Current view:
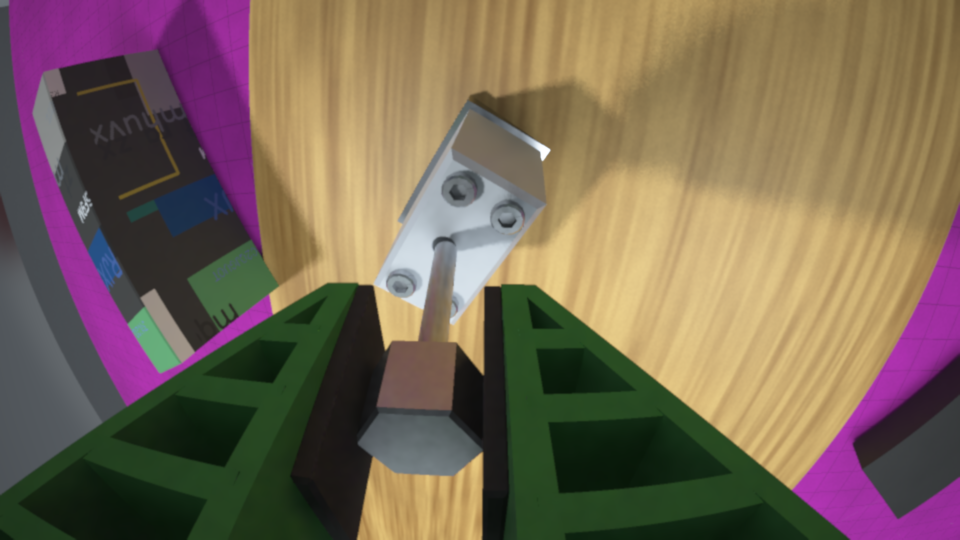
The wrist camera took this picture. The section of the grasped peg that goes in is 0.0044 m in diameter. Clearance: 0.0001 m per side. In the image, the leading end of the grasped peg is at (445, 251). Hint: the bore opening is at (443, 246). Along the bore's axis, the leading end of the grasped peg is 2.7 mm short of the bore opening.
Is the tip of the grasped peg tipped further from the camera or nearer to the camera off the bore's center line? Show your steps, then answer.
Tip at (445, 251)
30 mm back along its center line: (429, 364)
If it were straight, that would be at (413, 366)
The difference has a component of 5.9 px nearer to the camera
At about 4.73 px/mm, that's 5.9 / 4.73 = 1.2 mm
Its rear end leans asin(1.2 / 30) = 2° that way, so its tip points further from the camera
Answer: further
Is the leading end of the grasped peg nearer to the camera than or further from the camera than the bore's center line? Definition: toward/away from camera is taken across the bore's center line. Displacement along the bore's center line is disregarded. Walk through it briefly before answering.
Tip at (445, 251), bore at (443, 246)
Gap along the axis ≈ 2.7 mm
Pushed straight in, it lands at (448, 244)
Its miss has a component of 3.8 px nearer to the camera
Scale that way ≈ 4.25 px/mm
Offset = 3.8 / 4.25 = 0.9 mm
Answer: nearer
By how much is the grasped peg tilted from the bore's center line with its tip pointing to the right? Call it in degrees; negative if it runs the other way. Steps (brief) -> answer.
Tip at (445, 251)
30 mm back along its center line: (429, 364)
If it were straight, that would be at (413, 366)
The difference has a component of 14.9 px to the right
At about 7.24 px/mm, that's 14.9 / 7.24 = 2.1 mm
Its rear end leans asin(2.1 / 30) = 4° that way, so its tip points to the left
Answer: -4
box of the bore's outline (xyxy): [432, 236, 455, 256]
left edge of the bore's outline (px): (432, 243)
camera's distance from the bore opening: 8.7 cm
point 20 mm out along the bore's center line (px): (424, 311)
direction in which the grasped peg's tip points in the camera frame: [0.01, -0.55, 0.83]
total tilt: 5 degrees
